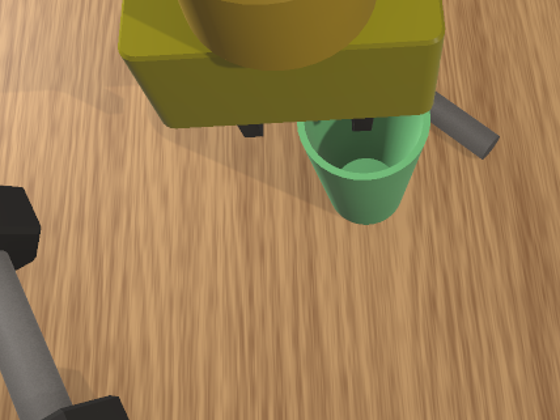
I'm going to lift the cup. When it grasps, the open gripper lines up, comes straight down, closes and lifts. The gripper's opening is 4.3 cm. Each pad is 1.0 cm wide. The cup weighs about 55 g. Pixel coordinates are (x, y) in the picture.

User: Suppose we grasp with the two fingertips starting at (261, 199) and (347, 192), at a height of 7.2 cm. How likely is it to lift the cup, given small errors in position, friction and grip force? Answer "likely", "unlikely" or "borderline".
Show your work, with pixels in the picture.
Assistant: Way in: a finger hits the cup at (345, 177).
Answer: unlikely
